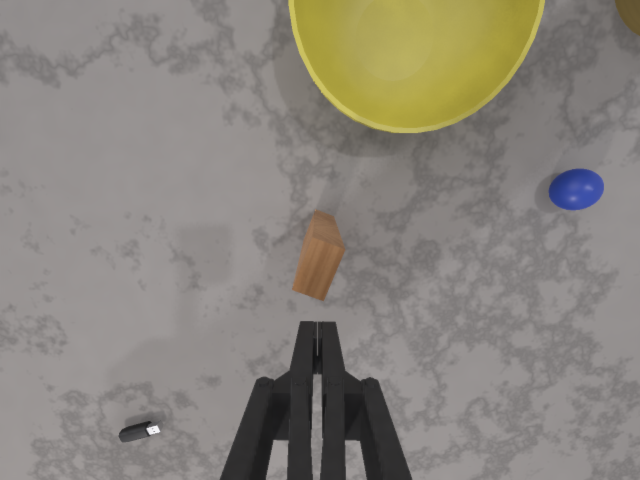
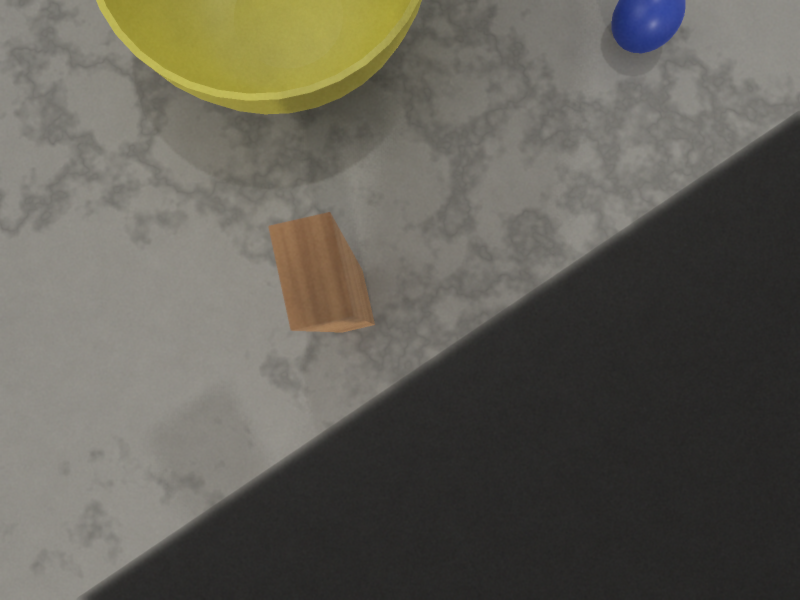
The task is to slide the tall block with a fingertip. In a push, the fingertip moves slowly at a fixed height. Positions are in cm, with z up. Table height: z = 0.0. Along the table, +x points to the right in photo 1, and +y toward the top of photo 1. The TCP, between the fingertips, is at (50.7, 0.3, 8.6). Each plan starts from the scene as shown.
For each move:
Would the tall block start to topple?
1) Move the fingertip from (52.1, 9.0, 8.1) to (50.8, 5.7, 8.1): Yes.
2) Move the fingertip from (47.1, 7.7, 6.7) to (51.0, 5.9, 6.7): Yes.
